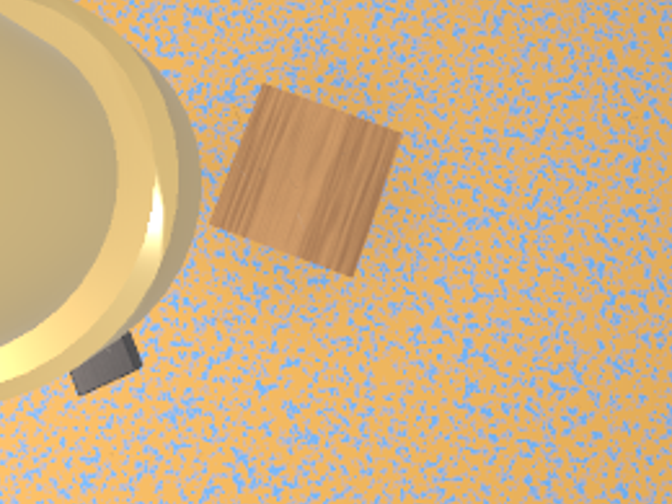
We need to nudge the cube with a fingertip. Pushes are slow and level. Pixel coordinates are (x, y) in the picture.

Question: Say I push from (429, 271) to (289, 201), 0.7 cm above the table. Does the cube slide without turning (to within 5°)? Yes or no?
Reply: No
